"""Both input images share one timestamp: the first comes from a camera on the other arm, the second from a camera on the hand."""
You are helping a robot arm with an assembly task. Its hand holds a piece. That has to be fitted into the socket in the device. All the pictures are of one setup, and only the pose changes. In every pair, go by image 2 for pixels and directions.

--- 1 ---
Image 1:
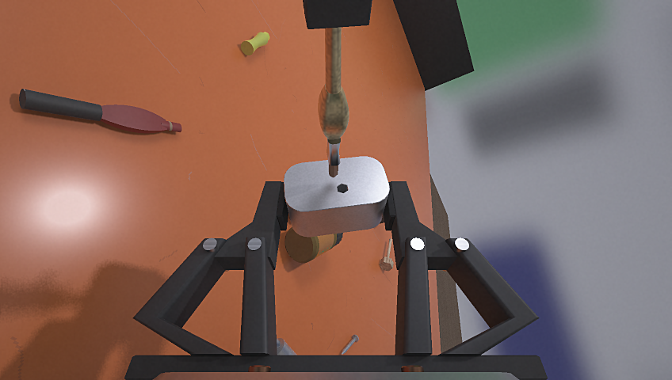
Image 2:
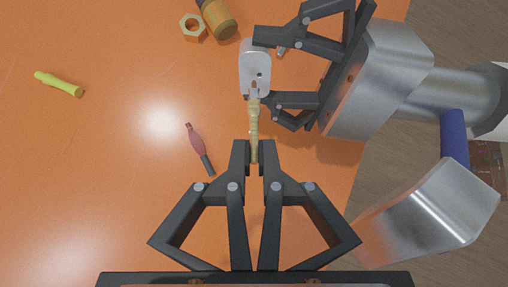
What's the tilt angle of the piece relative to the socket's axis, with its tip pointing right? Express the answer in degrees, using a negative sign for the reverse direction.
-1

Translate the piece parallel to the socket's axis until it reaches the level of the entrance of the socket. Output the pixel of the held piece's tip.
[253, 78]

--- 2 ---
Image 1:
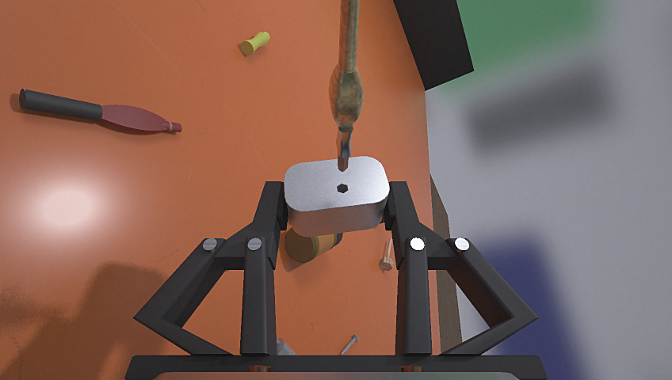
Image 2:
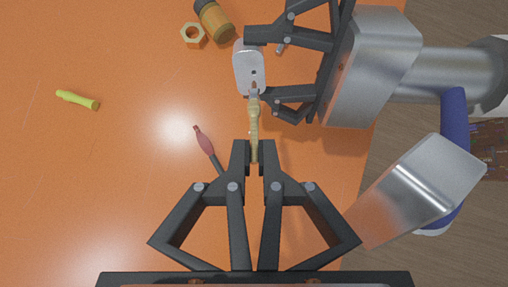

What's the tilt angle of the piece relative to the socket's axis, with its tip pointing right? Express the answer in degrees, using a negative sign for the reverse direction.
0

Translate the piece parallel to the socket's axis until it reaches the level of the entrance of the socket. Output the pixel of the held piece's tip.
[253, 72]
